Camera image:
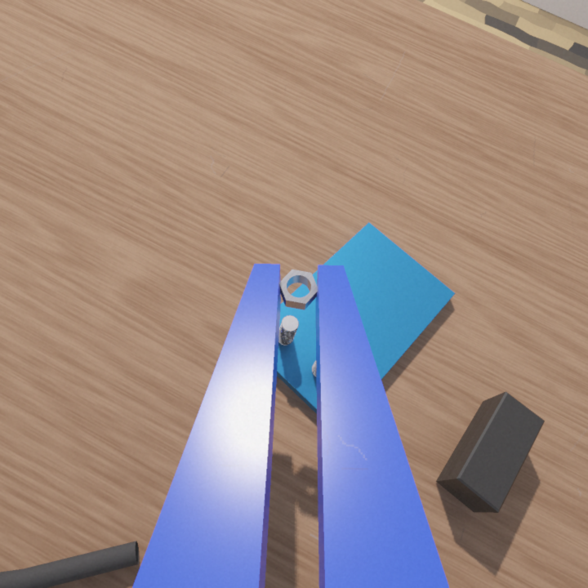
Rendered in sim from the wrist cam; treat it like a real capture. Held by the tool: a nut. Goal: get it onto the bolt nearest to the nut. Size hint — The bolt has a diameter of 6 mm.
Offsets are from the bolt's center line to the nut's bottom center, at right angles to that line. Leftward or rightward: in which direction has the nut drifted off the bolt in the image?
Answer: Leftward
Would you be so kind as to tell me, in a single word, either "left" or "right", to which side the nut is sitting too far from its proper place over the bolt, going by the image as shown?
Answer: left
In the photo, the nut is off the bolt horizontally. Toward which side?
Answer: The left side
